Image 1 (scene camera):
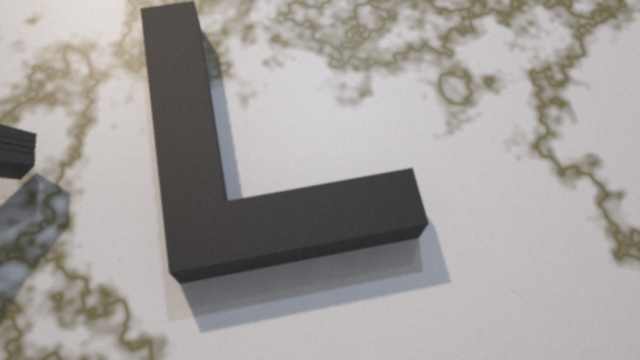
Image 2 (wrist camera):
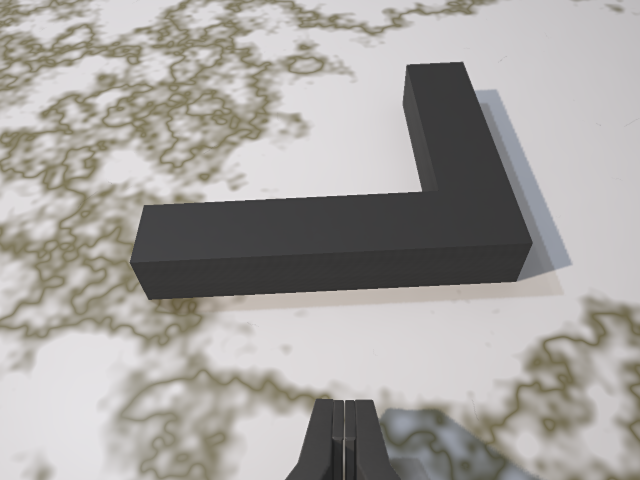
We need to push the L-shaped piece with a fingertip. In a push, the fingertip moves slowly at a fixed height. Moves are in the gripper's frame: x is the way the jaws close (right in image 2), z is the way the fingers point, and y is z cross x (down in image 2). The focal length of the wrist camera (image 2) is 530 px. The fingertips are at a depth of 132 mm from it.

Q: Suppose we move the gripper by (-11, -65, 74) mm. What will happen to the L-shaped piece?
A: It slides, and turns clockwise by about 30° (seen from above).
